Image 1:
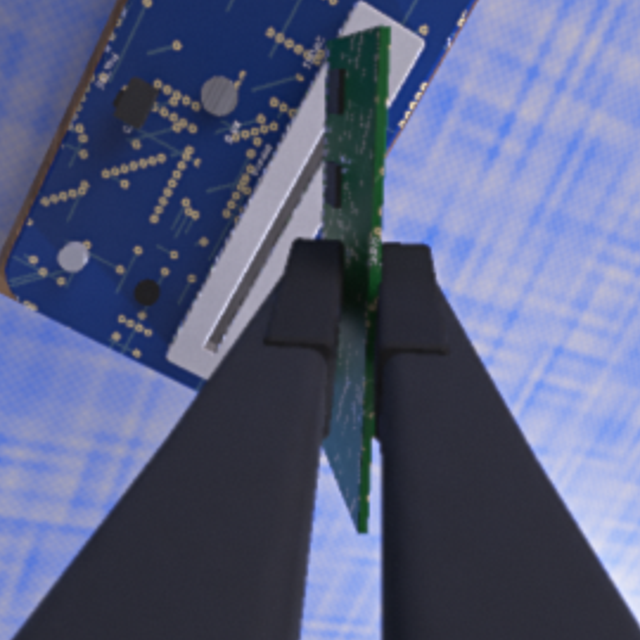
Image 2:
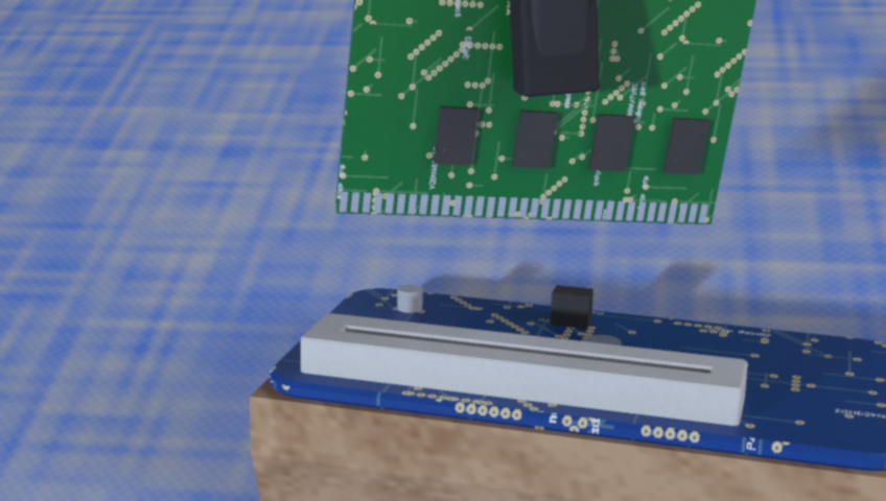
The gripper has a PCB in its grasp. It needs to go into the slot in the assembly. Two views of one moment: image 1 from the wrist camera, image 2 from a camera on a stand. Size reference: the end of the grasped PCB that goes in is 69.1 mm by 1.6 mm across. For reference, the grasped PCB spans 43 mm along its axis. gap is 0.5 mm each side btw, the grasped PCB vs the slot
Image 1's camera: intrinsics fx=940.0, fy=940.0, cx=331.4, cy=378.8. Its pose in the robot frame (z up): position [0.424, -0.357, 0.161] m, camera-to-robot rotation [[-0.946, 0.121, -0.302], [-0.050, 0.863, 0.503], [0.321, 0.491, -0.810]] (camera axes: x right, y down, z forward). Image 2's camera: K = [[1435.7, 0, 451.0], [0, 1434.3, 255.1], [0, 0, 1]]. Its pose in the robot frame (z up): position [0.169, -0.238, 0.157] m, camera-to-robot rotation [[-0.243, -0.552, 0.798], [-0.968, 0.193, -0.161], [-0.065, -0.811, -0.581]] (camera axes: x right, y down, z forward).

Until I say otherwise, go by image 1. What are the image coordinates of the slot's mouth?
[288, 208]
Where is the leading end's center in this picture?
[325, 248]
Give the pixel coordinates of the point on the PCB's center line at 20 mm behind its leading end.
[344, 268]
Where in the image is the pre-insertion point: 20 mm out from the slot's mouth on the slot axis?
[288, 230]
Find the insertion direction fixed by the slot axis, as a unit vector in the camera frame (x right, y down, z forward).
[-0.04, -0.36, 0.93]
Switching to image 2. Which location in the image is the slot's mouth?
[521, 348]
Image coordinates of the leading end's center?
[528, 217]
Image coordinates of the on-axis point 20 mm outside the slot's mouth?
[524, 246]
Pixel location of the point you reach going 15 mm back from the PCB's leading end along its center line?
[540, 137]
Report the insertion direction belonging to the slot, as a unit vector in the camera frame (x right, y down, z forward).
[-0.02, 0.95, 0.30]
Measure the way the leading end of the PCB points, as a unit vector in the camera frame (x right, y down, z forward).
[-0.12, 0.92, 0.38]
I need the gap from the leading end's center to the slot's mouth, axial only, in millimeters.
27
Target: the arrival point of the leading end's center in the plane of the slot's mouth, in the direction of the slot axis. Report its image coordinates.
[523, 361]
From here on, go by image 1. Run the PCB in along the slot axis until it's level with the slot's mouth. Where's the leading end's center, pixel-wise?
[320, 216]
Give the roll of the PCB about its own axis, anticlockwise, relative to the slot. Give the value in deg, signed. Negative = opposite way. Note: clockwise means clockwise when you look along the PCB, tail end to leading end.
28
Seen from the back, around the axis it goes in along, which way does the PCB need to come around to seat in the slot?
Clockwise
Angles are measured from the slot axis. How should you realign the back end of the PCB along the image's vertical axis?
Tilt it down
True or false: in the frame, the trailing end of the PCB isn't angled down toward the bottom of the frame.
True
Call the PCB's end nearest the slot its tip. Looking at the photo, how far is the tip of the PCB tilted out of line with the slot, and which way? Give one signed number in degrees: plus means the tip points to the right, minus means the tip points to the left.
-6°
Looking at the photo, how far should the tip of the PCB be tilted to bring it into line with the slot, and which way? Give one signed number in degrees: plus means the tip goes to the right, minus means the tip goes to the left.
6°
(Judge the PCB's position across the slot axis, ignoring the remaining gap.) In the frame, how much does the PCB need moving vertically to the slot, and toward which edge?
2 mm, toward the top edge
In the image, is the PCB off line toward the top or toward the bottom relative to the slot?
Toward the bottom
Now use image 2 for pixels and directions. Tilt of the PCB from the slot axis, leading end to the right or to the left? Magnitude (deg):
6° left
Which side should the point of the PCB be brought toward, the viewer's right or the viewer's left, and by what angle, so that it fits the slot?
The viewer's right, 6°
